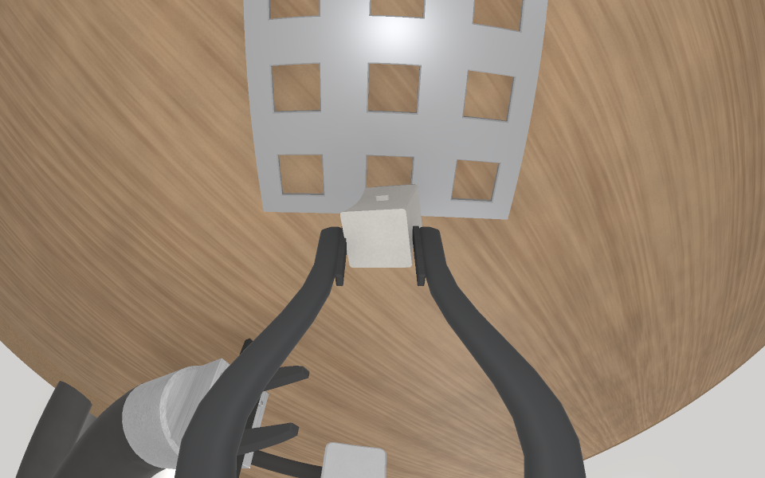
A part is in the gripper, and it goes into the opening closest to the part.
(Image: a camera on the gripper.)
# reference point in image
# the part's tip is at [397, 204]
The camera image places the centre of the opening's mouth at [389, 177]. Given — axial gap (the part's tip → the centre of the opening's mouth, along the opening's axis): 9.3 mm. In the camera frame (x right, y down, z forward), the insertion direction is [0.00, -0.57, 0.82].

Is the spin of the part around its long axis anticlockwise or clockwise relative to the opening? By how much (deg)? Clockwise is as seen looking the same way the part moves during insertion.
Anticlockwise, 11°

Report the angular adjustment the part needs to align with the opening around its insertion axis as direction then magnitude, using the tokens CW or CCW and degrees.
CW 11

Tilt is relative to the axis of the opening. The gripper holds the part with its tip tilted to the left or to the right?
The tip is tilted to the right.

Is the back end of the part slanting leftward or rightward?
It slants leftward.

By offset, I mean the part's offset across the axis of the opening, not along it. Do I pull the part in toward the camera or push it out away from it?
Pull it in toward the camera, 8.1 mm.

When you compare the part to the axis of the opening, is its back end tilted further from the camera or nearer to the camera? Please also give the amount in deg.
Nearer, 11°

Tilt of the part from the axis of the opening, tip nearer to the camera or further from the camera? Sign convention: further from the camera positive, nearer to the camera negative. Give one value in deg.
11

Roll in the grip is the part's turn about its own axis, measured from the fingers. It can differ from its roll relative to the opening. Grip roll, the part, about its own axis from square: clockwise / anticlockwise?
Anticlockwise
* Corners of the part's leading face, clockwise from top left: [375, 187], [414, 184], [418, 222], [380, 223]
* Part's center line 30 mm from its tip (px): [380, 233]
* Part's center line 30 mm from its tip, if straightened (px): [400, 248]
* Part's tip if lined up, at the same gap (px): [389, 187]
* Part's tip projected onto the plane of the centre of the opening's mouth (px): [396, 194]
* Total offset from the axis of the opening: 8.5 mm
